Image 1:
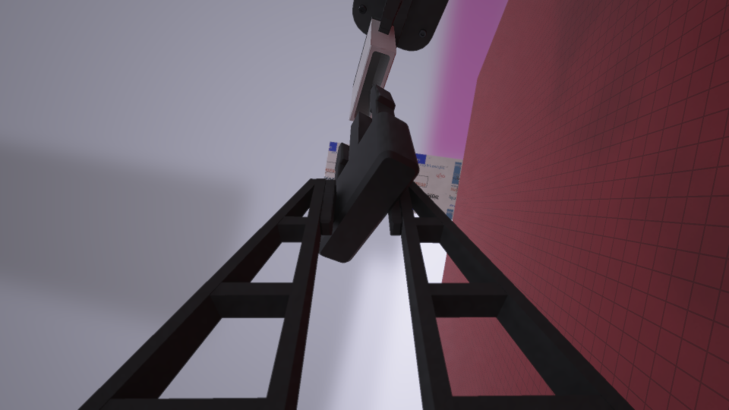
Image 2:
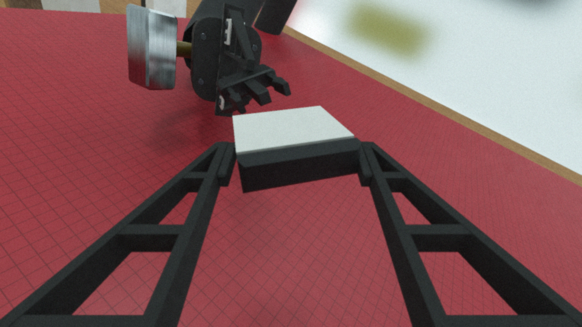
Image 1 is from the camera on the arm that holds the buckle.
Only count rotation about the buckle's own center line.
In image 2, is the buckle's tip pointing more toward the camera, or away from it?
toward

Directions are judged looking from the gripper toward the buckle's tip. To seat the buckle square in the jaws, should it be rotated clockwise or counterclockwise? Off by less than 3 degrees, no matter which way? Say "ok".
counterclockwise
